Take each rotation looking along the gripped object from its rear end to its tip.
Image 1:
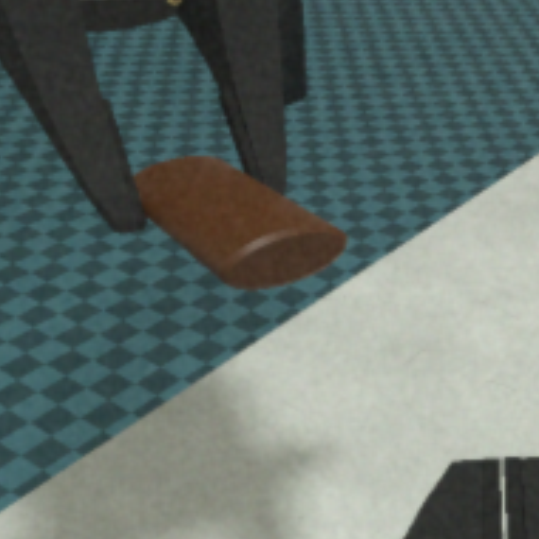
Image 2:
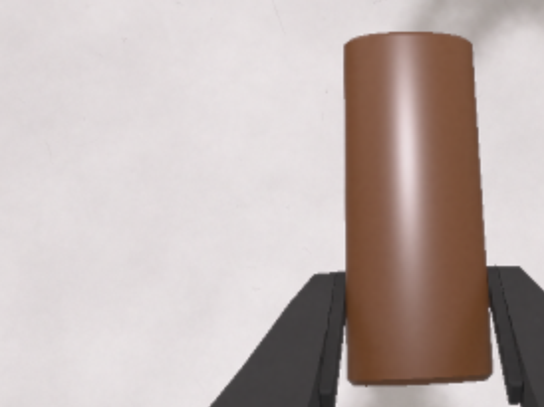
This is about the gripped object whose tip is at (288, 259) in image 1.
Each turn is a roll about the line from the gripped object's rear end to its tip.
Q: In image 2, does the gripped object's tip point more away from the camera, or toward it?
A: Away
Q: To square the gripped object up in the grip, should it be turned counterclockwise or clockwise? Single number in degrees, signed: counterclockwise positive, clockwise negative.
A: 5
